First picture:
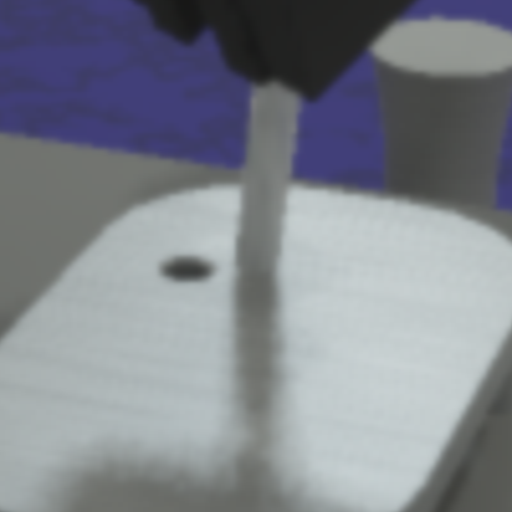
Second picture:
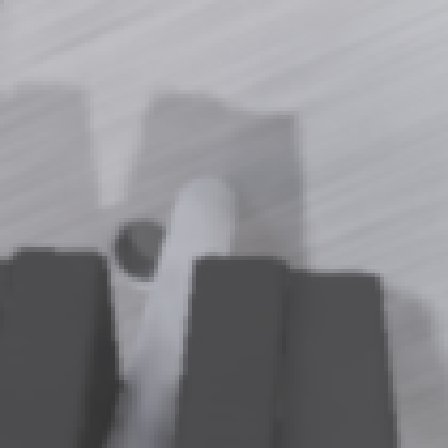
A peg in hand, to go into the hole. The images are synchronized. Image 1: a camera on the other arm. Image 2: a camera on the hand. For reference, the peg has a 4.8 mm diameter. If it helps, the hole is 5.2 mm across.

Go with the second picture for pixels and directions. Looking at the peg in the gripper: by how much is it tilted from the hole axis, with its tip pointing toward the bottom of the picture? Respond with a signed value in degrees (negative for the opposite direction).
-1
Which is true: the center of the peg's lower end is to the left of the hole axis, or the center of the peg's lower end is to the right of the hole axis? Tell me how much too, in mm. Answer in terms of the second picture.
5.4 mm right
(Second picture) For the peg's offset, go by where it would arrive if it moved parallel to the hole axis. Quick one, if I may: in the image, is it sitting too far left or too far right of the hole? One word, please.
right
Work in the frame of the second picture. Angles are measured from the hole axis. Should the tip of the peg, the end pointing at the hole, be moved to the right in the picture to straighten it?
Yes
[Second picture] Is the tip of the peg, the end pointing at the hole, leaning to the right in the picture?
No
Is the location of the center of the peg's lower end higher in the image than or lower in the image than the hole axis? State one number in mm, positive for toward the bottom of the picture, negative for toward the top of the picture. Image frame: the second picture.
-4.7
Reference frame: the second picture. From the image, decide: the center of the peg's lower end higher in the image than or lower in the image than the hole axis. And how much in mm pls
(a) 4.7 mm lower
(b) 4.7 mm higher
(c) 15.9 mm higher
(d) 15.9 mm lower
b
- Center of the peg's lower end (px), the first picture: (255, 268)
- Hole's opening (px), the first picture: (187, 268)
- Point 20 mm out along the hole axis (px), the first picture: (188, 89)
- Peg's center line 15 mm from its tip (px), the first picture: (270, 142)
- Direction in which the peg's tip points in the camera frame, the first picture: [-0.11, 0.81, 0.58]
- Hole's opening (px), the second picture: (143, 254)
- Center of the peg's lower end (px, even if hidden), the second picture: (208, 203)
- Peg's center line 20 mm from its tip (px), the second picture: (183, 302)
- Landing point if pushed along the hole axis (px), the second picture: (209, 201)
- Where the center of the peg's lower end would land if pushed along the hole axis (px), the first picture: (255, 271)
